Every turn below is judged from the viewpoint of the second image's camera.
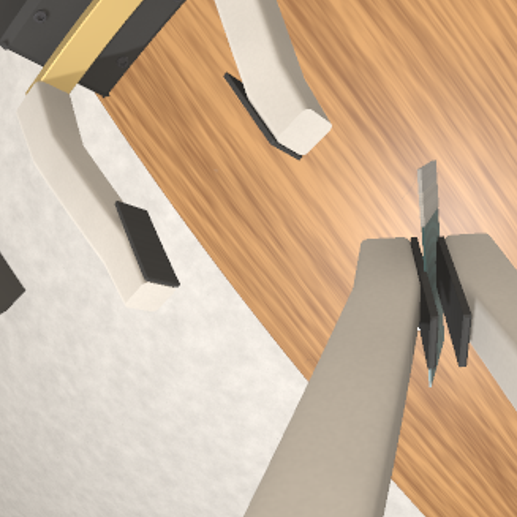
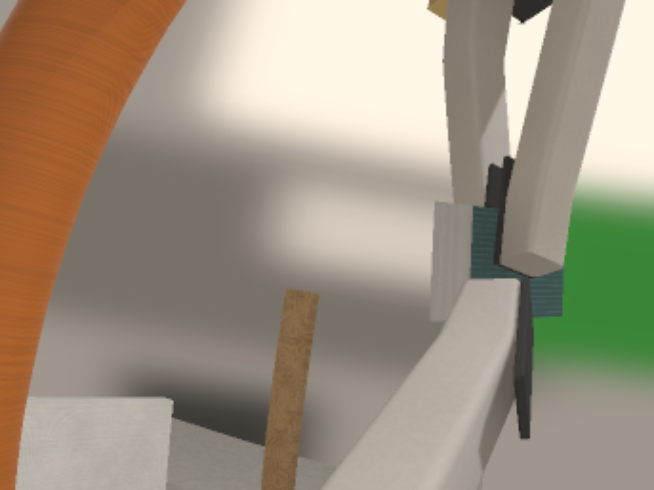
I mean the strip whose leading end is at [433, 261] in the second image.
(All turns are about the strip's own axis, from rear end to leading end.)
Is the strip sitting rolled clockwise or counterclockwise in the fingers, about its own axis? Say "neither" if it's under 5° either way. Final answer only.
Clockwise

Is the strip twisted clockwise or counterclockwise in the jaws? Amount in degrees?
Clockwise, 15°
